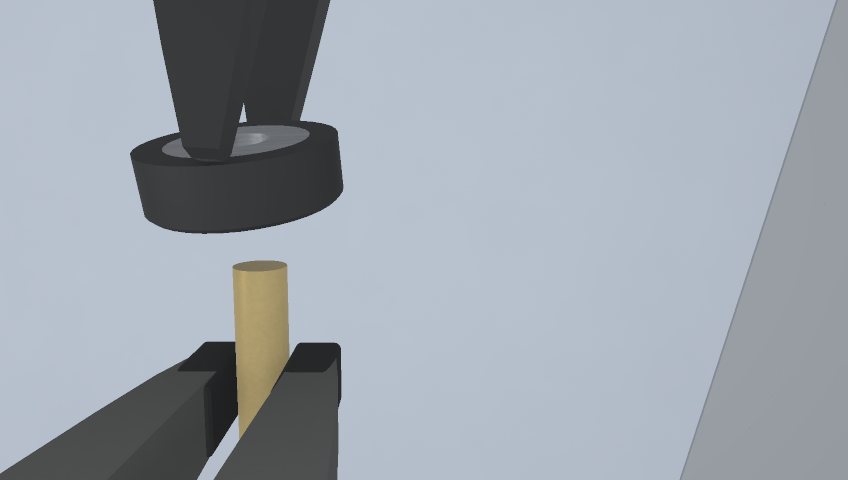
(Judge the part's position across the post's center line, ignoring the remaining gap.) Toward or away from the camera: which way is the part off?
Toward the camera

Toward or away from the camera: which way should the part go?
Away from the camera

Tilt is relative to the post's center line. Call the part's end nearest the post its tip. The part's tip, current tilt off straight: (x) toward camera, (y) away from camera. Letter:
y

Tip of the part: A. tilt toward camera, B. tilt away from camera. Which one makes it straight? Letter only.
A

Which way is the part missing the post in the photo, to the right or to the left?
It's missing it to the left.

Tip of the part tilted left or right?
Right

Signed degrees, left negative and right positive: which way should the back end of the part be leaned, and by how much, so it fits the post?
+7°

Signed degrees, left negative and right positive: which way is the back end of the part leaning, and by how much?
-7°
